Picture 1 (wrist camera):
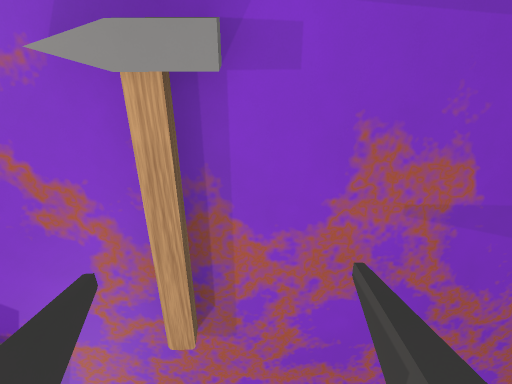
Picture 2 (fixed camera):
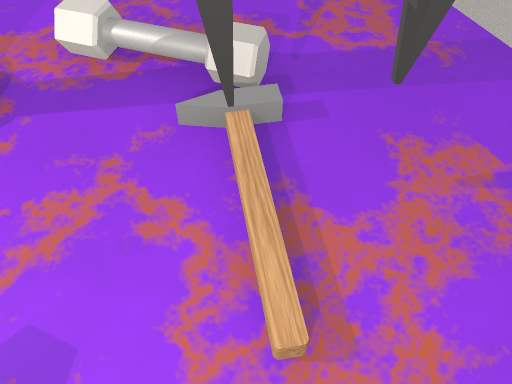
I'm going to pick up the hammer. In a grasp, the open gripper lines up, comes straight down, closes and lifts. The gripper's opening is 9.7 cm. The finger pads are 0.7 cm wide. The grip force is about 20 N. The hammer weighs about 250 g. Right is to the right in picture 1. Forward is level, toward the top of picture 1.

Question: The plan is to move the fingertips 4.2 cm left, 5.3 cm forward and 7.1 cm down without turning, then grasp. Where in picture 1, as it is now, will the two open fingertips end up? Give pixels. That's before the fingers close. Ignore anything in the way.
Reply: [40, 95] and [241, 89]

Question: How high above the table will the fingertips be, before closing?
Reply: 0.7 cm

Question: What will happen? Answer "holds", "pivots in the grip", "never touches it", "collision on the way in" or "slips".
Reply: holds

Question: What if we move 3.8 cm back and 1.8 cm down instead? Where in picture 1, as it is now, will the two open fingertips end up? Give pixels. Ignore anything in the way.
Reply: [128, 313] and [331, 305]

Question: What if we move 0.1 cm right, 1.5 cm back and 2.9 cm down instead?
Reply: [128, 262] and [333, 254]

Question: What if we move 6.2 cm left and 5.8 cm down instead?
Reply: [16, 205] and [203, 198]

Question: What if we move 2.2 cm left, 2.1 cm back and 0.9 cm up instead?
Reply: [40, 339] and [295, 327]

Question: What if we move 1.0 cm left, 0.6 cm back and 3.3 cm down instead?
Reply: [103, 241] and [310, 233]

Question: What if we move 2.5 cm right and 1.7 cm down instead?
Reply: [170, 250] and [399, 241]

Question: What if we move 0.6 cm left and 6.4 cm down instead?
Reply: [129, 197] and [308, 191]

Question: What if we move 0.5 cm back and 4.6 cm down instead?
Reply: [132, 223] and [325, 216]
